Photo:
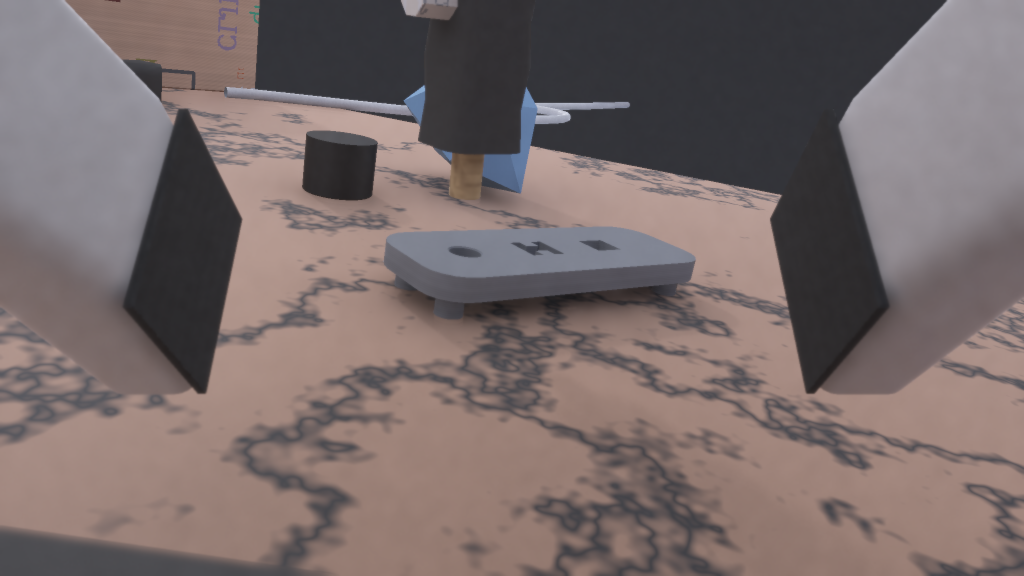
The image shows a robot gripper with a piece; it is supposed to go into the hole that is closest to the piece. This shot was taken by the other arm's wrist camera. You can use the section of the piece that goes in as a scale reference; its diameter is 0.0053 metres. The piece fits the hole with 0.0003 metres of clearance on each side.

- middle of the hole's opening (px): [465, 251]
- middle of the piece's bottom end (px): [464, 196]
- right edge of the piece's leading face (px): [480, 198]
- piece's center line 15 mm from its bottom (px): [472, 105]
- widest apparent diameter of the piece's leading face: 32 px
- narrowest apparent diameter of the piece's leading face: 7 px
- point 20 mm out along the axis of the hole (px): [482, 139]
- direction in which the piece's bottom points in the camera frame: [-0.11, 0.94, 0.34]
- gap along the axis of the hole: 10.7 mm
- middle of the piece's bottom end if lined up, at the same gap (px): [474, 192]
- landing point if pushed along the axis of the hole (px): [455, 256]
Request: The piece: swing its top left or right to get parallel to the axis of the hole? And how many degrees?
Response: right, 3°
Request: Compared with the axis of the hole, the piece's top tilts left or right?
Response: left
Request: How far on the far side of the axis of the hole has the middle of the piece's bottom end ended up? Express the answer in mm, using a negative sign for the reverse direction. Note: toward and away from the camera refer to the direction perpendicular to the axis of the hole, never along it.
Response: -3.9
